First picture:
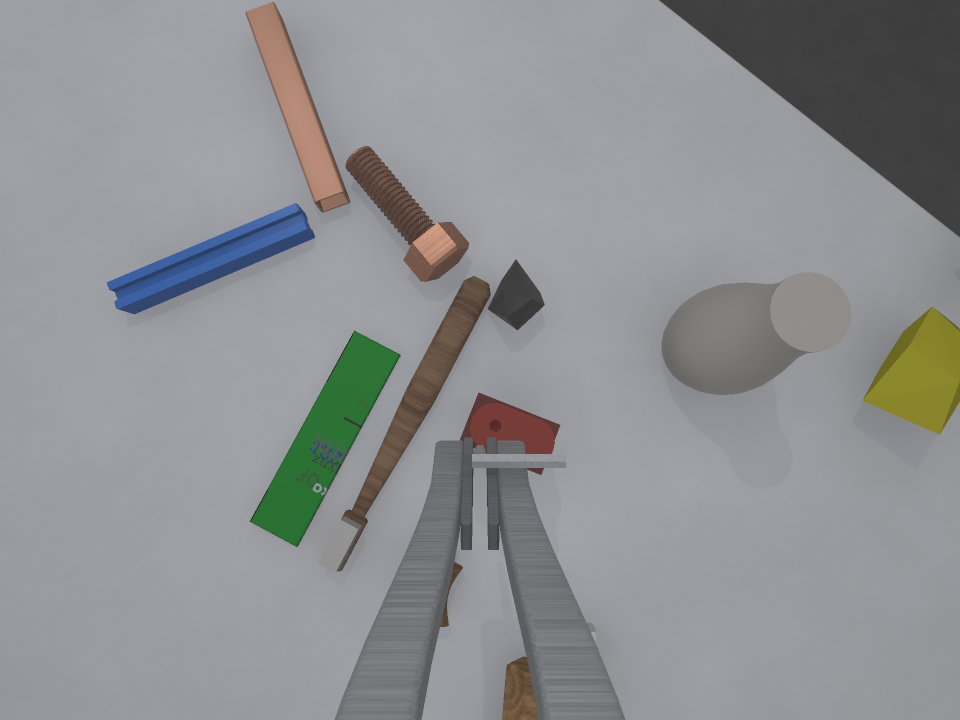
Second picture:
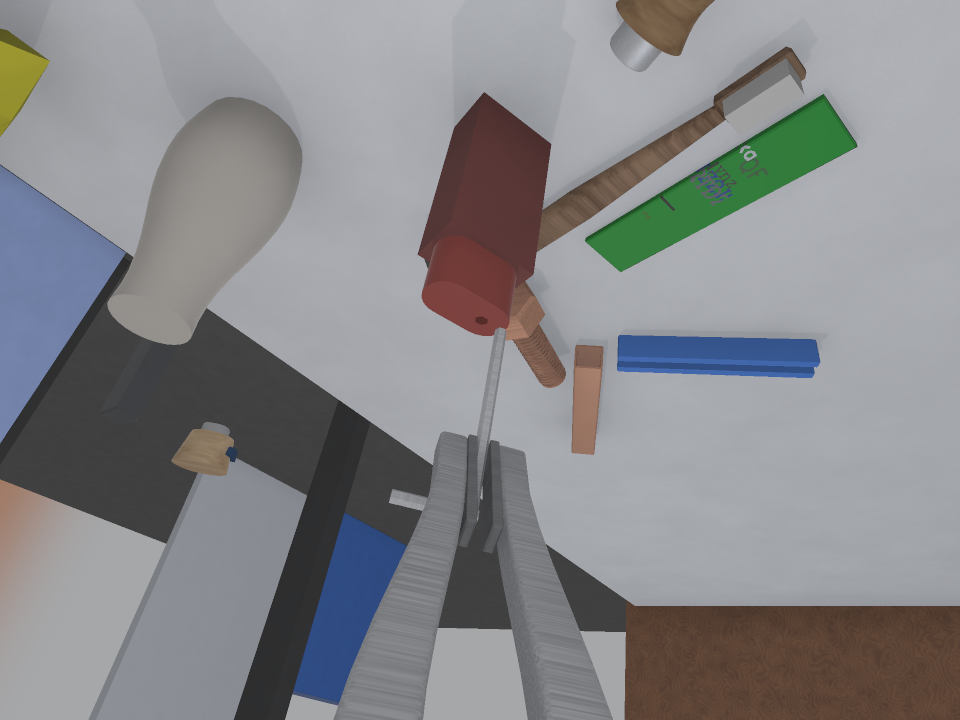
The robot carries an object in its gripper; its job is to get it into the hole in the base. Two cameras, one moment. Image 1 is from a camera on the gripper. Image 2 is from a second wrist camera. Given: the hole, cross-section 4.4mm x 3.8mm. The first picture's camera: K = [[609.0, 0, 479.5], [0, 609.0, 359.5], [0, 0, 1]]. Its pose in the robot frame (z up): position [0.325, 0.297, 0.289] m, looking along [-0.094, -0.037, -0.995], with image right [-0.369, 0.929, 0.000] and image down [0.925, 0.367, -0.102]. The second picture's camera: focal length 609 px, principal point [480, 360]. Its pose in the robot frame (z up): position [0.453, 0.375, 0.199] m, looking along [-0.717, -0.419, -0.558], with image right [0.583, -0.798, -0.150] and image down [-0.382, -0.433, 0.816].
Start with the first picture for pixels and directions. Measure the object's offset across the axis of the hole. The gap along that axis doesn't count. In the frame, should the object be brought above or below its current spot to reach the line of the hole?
Above

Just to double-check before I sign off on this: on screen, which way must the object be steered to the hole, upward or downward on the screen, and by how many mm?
Upward, 7.5 mm

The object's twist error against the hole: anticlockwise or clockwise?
The twist error is anticlockwise.

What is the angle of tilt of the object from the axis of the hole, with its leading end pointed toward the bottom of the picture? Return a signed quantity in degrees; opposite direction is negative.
0

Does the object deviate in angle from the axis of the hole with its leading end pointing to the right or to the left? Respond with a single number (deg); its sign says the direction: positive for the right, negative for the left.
0

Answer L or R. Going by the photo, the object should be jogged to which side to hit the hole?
R

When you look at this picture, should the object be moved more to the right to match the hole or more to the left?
right
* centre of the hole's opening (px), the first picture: [495, 425]
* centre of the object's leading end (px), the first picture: [480, 449]
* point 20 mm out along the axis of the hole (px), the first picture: [497, 426]
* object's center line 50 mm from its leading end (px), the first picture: [480, 459]
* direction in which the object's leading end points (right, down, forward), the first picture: [0.00, 0.10, 0.99]
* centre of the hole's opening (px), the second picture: [481, 320]
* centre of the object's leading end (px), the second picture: [500, 330]
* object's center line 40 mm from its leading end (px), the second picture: [480, 455]
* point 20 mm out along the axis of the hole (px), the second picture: [471, 375]
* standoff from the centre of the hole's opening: 7.4 mm
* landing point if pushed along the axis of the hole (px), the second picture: [504, 310]
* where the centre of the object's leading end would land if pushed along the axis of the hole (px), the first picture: [480, 448]
